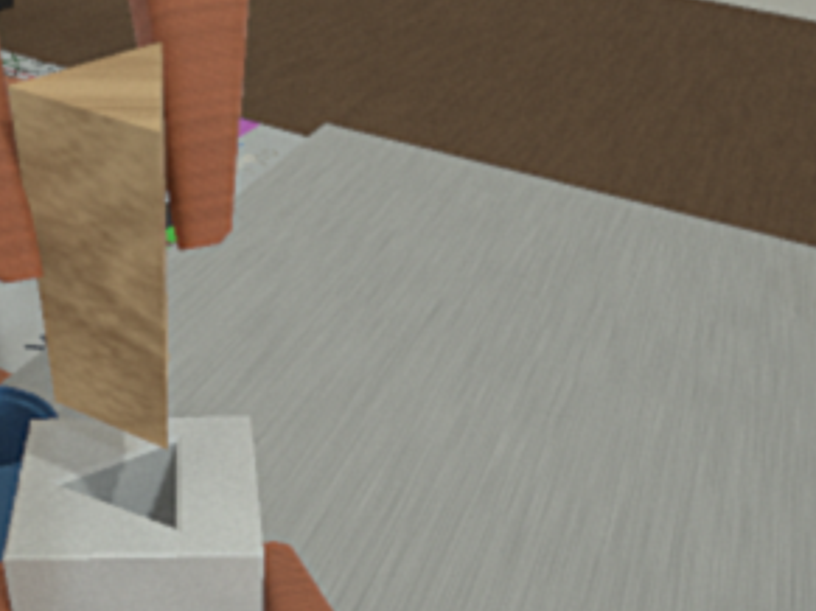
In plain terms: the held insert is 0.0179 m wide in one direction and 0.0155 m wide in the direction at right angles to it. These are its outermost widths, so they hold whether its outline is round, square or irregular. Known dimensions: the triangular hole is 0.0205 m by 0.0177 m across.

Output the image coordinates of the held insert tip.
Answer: (130, 401)
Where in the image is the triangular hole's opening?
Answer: (137, 480)
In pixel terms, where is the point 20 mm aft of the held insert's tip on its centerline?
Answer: (123, 287)
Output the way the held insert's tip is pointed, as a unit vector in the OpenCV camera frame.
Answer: [0.01, 0.67, 0.74]
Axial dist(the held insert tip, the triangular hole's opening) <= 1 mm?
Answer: No
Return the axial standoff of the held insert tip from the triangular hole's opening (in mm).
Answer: 17.6
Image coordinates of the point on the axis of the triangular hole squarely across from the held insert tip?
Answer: (131, 383)
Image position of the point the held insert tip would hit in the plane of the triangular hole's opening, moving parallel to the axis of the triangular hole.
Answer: (137, 498)
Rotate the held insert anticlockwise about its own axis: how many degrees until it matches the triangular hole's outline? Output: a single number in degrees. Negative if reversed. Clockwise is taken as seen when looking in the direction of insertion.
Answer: 0
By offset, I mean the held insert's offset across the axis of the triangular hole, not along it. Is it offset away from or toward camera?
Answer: Toward
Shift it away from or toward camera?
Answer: Away
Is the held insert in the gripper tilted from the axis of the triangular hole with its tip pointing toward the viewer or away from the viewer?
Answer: Away
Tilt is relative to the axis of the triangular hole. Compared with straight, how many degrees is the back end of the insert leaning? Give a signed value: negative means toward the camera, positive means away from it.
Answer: -11°
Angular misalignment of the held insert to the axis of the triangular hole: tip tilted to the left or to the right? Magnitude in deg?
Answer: 0 degrees
